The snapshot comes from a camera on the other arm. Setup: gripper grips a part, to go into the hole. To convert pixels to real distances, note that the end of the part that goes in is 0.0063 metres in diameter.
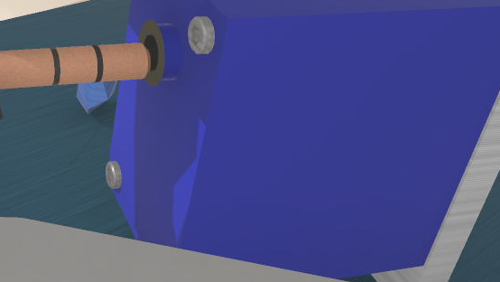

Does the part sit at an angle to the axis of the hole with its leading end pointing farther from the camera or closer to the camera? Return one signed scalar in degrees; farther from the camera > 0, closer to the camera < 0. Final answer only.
0

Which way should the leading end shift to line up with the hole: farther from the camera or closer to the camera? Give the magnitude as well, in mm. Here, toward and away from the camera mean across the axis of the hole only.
Closer, 0.5 mm

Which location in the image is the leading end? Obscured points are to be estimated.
(145, 60)

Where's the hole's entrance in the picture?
(151, 52)

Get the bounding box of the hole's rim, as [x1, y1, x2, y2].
[143, 34, 158, 71]

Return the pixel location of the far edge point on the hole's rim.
(143, 53)

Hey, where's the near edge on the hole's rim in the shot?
(158, 52)

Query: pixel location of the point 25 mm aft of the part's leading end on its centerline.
(6, 69)

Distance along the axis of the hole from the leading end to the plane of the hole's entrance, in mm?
0.8 mm

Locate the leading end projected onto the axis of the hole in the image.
(146, 53)

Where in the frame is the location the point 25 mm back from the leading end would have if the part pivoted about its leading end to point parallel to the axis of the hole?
(6, 69)
